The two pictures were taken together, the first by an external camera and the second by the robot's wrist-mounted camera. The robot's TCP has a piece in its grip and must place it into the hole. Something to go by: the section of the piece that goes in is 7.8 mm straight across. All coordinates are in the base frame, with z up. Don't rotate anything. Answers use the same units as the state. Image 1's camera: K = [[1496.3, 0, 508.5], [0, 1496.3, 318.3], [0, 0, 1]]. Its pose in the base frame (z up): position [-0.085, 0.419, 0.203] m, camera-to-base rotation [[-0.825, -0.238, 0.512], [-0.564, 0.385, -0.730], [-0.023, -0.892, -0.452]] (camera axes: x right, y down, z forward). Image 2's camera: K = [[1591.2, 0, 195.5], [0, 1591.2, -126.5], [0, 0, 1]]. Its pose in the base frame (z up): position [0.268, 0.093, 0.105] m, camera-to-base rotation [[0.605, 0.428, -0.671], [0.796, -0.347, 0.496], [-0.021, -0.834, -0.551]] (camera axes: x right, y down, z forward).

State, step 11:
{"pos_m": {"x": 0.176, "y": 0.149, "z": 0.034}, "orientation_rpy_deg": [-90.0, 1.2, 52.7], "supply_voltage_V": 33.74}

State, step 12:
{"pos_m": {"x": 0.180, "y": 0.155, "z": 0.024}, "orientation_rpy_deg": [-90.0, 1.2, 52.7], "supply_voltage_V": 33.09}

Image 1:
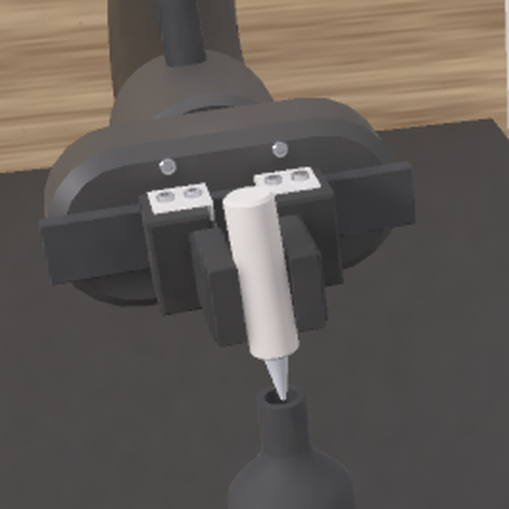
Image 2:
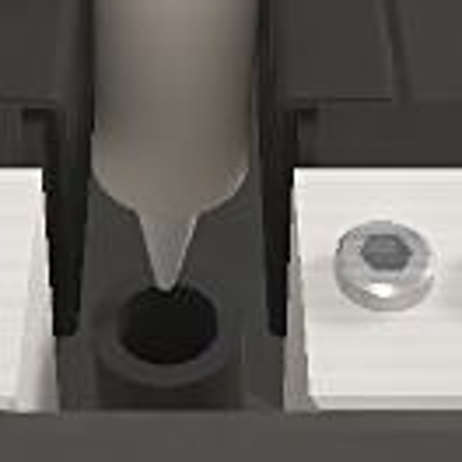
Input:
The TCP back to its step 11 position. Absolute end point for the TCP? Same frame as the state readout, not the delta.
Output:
{"x": 0.176, "y": 0.149, "z": 0.034}
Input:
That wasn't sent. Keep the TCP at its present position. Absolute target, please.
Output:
{"x": 0.180, "y": 0.155, "z": 0.024}
